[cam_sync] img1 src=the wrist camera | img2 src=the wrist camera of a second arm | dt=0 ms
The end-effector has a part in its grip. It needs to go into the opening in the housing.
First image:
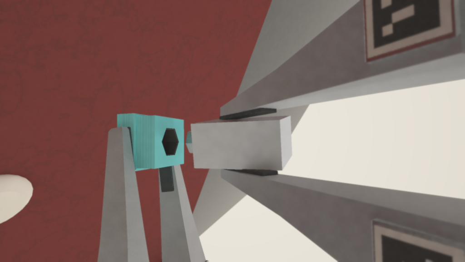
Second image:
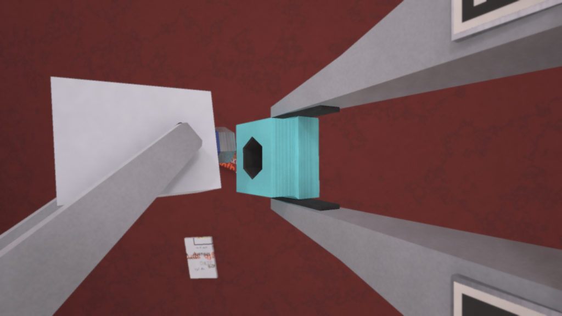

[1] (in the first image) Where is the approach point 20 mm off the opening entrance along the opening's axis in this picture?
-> (202,141)
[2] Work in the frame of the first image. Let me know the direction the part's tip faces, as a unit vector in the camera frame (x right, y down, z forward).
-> [-0.93, 0.03, 0.36]
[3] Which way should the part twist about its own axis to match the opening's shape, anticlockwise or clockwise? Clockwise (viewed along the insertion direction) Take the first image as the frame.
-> Clockwise
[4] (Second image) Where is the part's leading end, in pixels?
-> (228,144)
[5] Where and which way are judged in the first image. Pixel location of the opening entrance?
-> (170,141)
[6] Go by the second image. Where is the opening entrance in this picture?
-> (252,158)
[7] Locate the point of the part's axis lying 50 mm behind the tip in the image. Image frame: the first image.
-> (277,140)
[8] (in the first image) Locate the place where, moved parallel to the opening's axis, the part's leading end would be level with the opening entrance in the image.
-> (175,141)
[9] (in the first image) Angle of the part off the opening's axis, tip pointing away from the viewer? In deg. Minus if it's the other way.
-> 3
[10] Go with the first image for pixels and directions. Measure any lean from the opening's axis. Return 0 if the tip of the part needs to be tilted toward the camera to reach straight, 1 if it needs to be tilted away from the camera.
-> 0
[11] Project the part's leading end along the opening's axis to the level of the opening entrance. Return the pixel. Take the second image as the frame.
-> (252,145)
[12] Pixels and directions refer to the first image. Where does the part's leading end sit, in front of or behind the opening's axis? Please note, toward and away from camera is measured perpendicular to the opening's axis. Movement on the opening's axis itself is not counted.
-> Behind
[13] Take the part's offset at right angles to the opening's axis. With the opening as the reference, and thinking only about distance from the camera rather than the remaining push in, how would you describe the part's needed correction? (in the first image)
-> Closer to the camera
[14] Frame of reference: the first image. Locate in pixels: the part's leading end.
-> (191,141)
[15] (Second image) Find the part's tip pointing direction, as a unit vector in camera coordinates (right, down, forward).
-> [0.81, -0.04, 0.59]
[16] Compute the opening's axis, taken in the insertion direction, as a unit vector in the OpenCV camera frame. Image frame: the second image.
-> [0.81, 0.00, 0.59]
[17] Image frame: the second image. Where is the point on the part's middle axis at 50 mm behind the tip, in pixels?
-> (75,147)
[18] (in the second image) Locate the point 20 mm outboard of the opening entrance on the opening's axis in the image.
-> (206,157)
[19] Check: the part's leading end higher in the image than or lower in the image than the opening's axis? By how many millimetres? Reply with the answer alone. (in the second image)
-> Higher, 5.2 mm
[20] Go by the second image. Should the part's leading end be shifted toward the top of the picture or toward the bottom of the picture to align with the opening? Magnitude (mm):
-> Down, 5.2 mm
